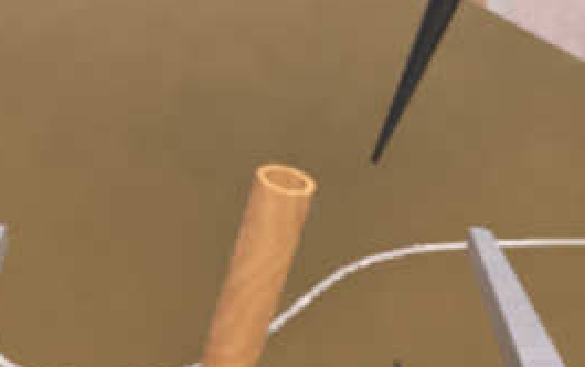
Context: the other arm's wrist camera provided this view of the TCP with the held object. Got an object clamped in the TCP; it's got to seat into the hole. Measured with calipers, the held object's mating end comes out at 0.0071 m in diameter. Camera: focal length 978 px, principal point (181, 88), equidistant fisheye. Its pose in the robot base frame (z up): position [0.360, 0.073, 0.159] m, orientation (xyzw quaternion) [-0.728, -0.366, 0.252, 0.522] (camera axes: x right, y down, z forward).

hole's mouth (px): (286, 179)
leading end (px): (373, 161)
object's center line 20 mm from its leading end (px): (414, 68)
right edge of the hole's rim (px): (306, 186)
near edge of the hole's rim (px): (282, 188)
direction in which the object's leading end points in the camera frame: [-0.36, 0.90, 0.24]
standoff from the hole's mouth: 11.4 mm
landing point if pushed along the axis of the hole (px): (356, 211)
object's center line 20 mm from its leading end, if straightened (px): (404, 68)
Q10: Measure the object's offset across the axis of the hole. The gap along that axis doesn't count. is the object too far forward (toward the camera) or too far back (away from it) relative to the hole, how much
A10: too far forward, 4.0 mm
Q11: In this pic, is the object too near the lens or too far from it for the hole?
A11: Too near
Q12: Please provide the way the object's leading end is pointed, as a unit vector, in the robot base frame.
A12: [-0.15, -0.31, -0.94]
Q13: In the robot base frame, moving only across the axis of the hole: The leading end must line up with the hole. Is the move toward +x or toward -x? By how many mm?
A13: -x, 14.6 mm
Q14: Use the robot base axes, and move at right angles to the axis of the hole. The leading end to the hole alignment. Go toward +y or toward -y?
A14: -y
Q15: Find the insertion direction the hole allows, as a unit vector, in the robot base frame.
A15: [-0.17, -0.13, -0.98]
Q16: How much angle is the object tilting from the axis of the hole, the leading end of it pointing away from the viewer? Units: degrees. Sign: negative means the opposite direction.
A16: -9
